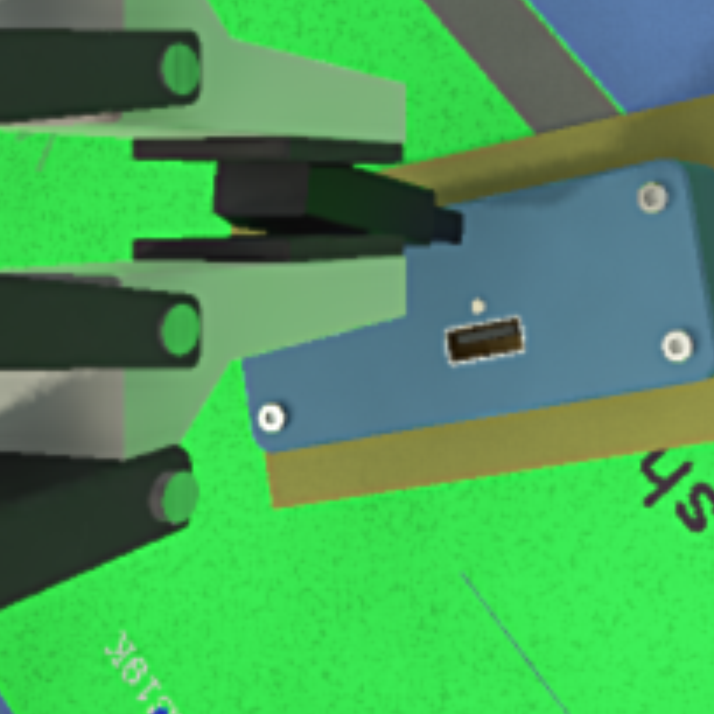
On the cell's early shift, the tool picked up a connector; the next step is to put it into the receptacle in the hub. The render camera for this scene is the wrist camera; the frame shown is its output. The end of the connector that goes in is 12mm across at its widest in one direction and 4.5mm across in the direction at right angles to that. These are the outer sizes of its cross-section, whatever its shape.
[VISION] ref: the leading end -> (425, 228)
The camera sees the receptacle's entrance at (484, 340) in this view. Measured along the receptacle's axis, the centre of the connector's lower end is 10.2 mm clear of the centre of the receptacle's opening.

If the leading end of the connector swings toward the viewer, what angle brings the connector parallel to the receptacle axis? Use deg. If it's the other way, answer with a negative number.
3.9
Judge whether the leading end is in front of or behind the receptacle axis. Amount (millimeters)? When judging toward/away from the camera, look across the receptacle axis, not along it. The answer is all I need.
2.8 mm behind
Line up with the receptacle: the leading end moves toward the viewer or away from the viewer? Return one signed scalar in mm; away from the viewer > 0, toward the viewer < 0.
-2.8
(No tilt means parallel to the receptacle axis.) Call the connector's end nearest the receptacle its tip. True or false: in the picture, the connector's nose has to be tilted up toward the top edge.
True
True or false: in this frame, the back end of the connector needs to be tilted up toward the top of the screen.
False
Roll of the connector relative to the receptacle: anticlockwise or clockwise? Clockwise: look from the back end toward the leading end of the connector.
clockwise
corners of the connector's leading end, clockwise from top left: (388, 212), (465, 212), (462, 244), (385, 243)
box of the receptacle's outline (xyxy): [445, 317, 523, 363]
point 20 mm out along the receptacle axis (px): (411, 351)
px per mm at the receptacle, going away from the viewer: 6.0
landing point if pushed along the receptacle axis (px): (461, 228)
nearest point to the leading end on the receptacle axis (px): (449, 345)
